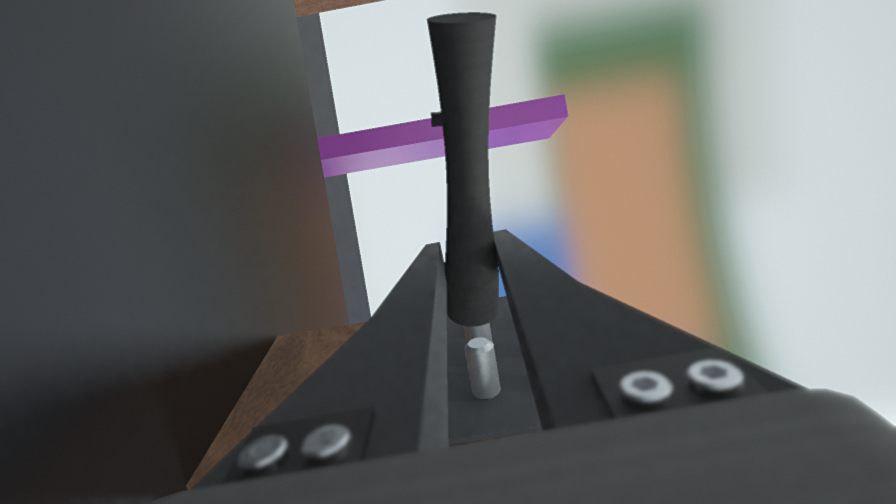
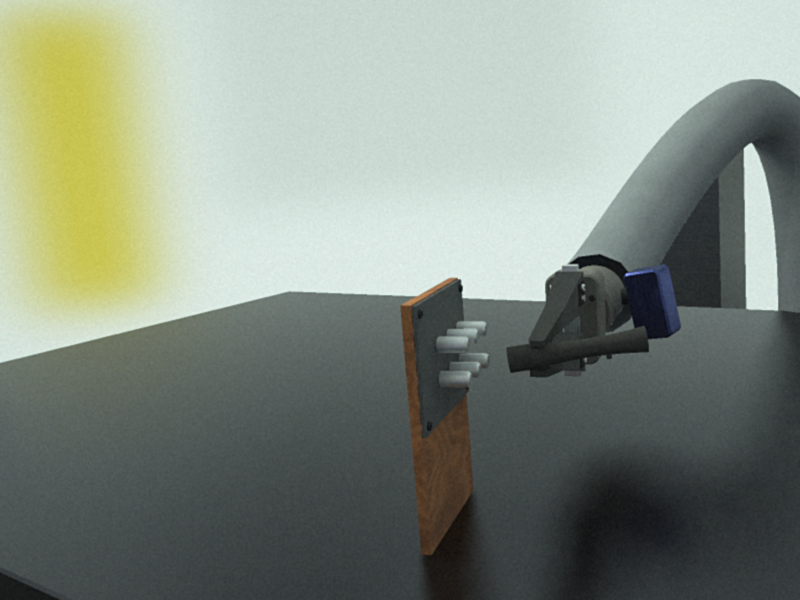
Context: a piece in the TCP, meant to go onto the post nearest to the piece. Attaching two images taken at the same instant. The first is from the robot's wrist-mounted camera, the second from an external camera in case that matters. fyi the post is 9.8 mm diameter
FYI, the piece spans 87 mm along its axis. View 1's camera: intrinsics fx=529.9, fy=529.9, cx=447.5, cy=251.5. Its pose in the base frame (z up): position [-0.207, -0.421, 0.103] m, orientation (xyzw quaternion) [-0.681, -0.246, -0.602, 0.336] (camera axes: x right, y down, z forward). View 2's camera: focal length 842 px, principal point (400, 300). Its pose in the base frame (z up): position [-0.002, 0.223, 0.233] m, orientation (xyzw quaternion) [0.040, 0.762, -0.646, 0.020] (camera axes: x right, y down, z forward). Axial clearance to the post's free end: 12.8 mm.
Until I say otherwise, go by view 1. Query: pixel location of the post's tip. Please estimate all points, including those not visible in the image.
(478, 342)
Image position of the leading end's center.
(472, 310)
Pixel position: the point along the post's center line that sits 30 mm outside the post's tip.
(463, 259)
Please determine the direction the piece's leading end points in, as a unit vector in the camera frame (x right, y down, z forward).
[0.05, 0.86, 0.51]
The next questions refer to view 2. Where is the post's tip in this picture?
(488, 360)
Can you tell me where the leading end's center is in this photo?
(508, 360)
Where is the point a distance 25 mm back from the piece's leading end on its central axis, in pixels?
(547, 354)
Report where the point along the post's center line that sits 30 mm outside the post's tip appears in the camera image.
(534, 361)
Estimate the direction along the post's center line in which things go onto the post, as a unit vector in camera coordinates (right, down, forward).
[-0.94, 0.02, 0.34]
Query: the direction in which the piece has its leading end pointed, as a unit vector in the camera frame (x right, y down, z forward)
[-0.97, 0.16, 0.18]
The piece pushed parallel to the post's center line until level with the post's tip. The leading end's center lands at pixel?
(489, 360)
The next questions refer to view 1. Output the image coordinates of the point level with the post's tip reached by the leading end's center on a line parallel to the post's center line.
(478, 345)
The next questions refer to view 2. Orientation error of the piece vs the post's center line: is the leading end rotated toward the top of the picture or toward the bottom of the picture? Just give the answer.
Down
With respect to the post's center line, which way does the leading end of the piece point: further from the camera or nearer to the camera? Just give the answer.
Nearer
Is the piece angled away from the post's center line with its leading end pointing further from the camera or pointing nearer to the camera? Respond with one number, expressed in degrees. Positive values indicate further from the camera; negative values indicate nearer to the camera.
-9
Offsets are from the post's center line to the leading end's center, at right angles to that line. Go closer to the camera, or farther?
Closer.
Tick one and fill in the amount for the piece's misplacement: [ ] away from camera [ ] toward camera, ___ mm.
Away from camera, 2 mm
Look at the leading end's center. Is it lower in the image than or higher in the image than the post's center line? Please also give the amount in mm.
1 mm higher
